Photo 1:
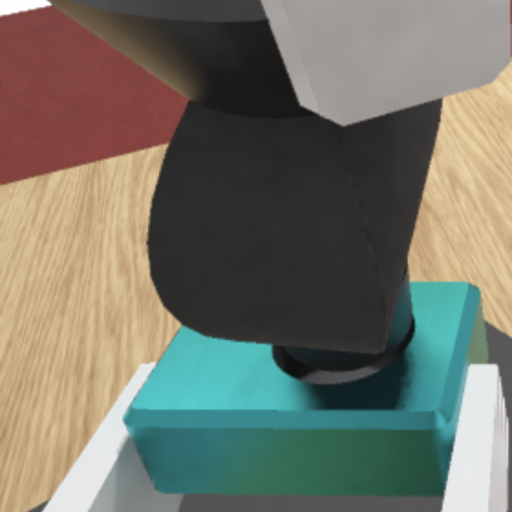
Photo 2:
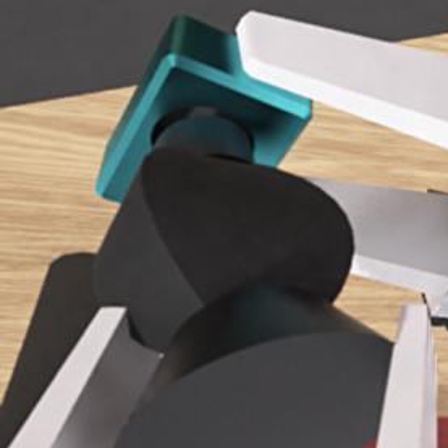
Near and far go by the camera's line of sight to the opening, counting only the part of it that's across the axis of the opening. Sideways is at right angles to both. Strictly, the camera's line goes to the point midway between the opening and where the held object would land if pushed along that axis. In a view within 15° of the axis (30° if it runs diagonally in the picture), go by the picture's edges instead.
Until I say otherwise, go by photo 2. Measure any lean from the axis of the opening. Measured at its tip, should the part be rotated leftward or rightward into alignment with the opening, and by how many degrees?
Rightward, 15°

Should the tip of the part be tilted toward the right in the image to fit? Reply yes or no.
yes

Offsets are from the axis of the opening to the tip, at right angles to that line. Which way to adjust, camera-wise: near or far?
Far.

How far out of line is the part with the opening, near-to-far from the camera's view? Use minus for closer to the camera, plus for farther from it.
-1 mm
